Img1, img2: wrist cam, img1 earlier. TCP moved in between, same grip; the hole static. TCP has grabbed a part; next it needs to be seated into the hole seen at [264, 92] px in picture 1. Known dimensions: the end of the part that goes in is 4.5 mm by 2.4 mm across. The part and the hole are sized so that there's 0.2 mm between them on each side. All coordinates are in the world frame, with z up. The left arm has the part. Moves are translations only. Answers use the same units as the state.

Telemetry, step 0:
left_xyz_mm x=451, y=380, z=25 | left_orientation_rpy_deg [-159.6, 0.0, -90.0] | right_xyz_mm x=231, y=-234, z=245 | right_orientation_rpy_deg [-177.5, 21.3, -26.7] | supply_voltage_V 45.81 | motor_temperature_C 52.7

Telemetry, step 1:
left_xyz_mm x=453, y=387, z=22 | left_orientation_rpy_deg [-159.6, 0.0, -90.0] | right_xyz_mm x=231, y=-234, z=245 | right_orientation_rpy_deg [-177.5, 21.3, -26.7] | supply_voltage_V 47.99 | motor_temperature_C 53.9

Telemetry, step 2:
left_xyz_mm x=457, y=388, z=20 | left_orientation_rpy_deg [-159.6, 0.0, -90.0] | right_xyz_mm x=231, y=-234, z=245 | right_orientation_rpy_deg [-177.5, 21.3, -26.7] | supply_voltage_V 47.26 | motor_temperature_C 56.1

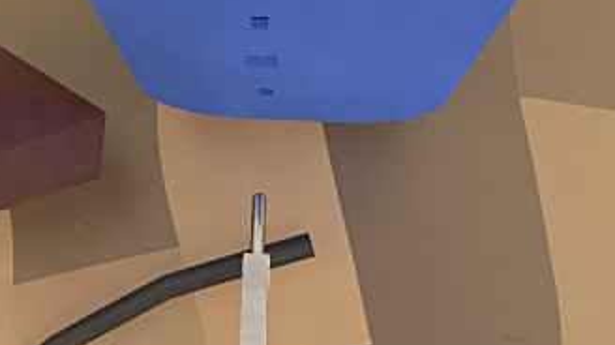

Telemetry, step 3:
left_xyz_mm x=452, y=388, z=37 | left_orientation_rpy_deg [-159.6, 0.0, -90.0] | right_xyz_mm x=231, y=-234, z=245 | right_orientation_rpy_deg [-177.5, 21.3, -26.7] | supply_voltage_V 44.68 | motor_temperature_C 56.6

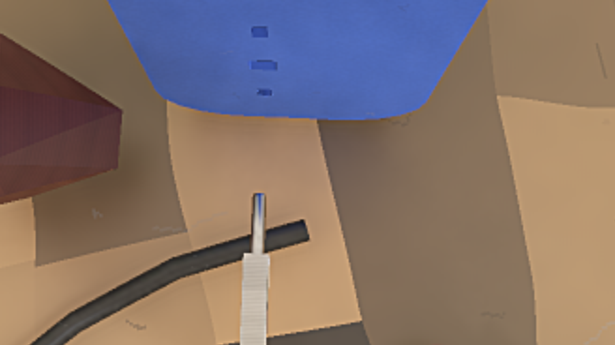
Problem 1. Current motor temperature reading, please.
56.6 C

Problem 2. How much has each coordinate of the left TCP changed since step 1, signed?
x=-1, y=1, z=15
